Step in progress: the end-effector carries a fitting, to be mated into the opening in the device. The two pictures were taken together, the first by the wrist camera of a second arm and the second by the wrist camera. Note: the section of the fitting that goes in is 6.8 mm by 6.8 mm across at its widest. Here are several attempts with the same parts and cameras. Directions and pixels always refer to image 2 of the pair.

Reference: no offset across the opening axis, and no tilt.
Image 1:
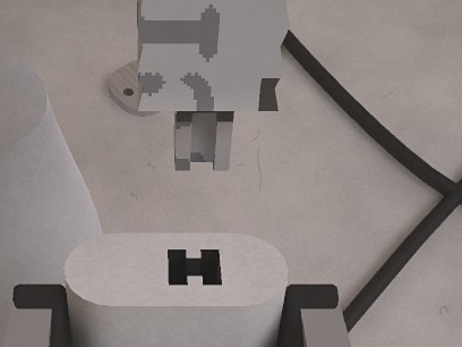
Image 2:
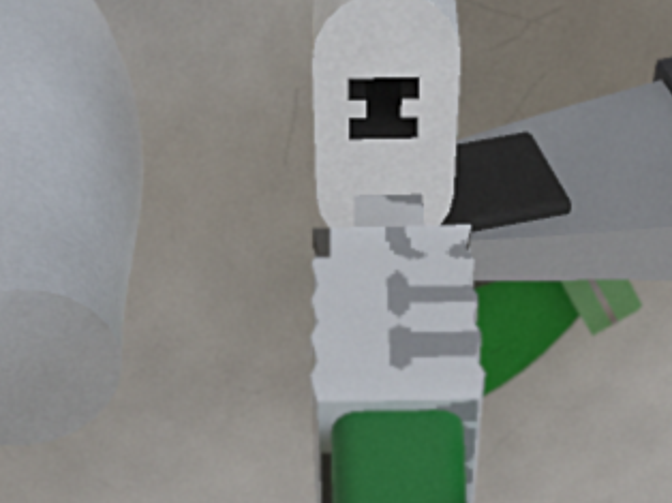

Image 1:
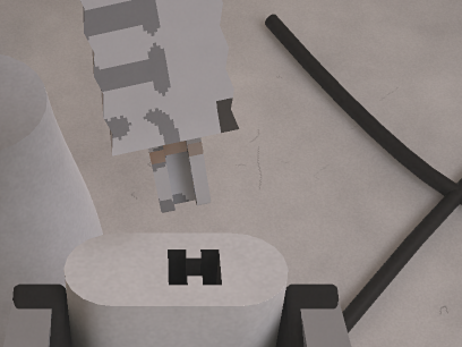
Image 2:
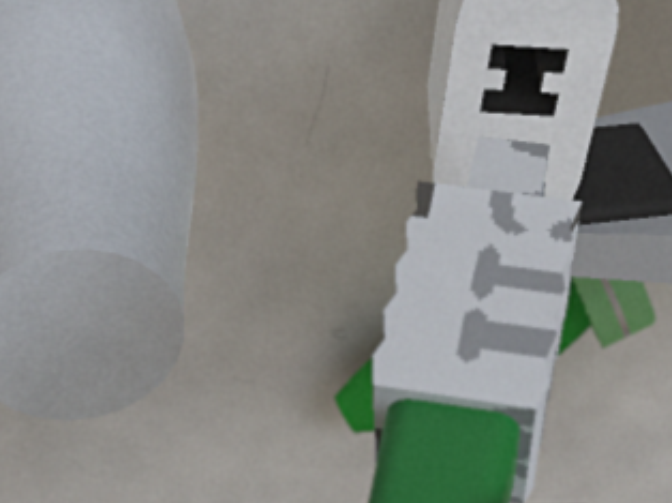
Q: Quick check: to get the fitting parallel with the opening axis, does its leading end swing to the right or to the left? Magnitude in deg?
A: 14° left
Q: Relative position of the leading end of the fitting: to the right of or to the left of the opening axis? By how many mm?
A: 2.1 mm left
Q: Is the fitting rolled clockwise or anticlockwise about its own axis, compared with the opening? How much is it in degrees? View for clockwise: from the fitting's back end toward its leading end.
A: 5° anticlockwise
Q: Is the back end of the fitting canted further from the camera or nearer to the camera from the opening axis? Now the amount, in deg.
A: 7° further
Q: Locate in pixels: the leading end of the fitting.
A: (512, 165)
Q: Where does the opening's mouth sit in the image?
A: (523, 81)
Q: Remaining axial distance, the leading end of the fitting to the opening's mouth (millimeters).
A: 11.3 mm

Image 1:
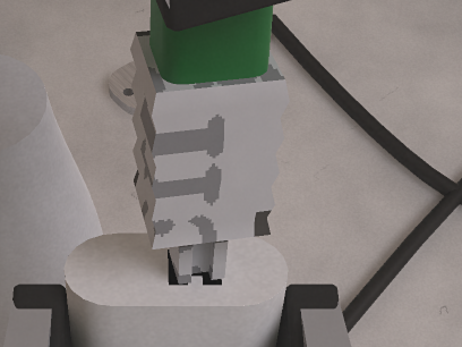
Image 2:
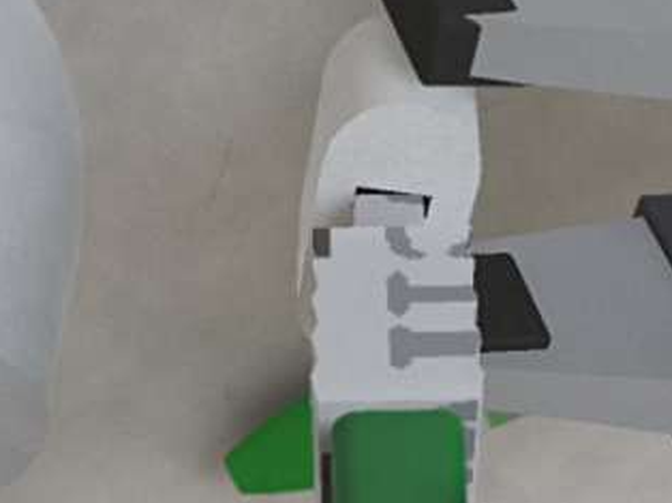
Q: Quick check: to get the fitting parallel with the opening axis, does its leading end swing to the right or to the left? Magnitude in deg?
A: 1° right
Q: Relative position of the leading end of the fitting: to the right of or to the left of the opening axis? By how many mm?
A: 0.1 mm right
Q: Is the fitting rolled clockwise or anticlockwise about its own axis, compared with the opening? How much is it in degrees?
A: 10° anticlockwise
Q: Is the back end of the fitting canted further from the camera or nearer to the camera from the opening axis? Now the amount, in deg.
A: 0°
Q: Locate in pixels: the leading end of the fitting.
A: (387, 221)
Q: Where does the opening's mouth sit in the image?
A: (387, 222)
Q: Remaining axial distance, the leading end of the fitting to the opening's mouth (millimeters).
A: 0.2 mm

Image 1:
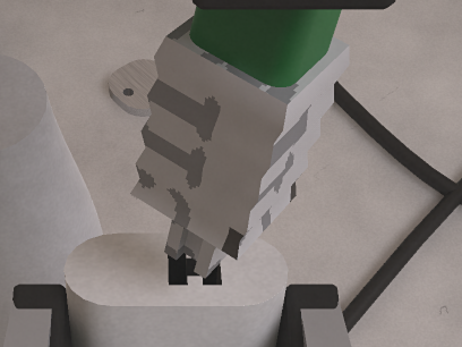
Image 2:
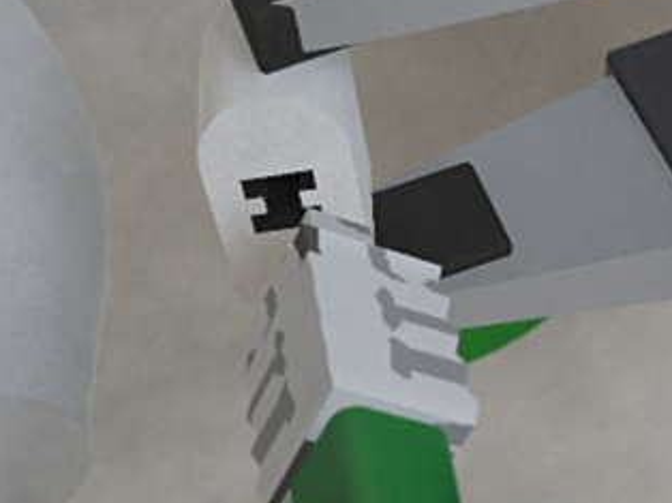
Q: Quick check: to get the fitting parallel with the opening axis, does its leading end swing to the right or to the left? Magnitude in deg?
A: 6° right
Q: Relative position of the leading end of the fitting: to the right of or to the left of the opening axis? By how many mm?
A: 4.2 mm right
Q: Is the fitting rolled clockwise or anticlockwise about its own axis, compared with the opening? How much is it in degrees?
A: 35° clockwise
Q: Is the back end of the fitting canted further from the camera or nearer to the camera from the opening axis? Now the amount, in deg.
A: 9° nearer
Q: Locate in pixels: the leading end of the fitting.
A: (324, 242)
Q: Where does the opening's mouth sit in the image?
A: (283, 202)
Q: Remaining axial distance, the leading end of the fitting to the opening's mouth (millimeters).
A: 6.7 mm

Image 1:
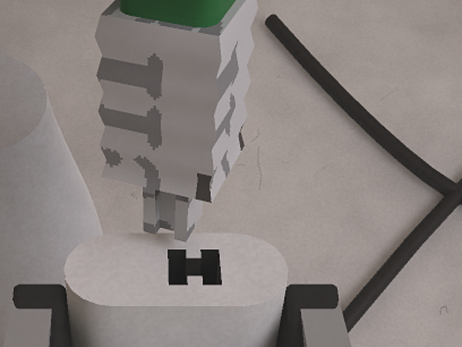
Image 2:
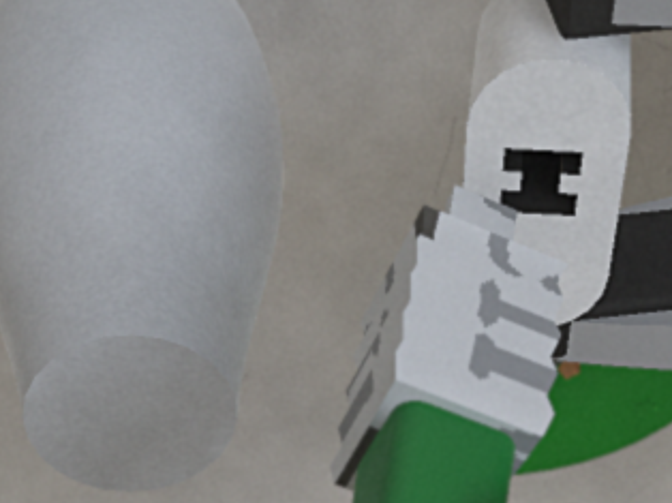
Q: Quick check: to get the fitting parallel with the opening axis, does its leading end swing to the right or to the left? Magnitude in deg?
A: 2° left
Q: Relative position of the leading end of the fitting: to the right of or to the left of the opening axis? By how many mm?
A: 6.4 mm left
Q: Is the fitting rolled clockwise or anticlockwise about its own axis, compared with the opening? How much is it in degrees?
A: 22° clockwise
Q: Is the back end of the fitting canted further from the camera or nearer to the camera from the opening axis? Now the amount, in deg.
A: 0°
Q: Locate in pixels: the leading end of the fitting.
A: (471, 221)
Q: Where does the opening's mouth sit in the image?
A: (540, 182)
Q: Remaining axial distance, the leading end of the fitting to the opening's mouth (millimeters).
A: 2.7 mm

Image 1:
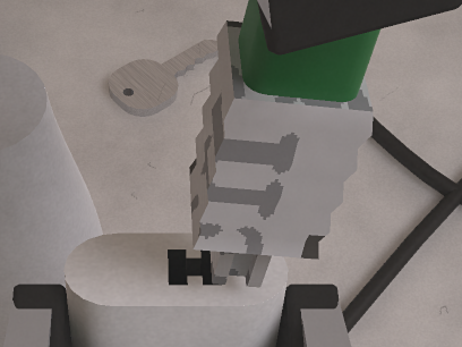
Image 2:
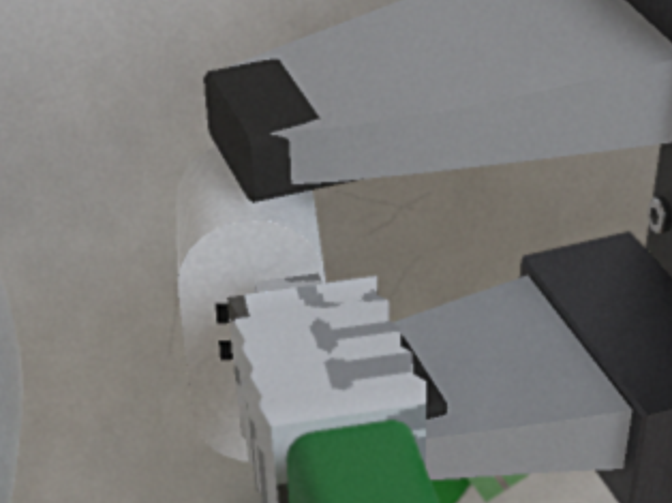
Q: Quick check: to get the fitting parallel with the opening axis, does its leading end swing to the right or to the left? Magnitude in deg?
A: 7° right
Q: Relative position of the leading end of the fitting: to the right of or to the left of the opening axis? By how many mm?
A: 4.0 mm right
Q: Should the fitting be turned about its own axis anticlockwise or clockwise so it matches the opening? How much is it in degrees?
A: 0°
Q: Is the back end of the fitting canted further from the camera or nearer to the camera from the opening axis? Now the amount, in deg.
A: 7° nearer
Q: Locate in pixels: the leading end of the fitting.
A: (288, 305)
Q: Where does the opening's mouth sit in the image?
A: (252, 330)
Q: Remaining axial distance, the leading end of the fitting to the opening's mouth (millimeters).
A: 3.4 mm
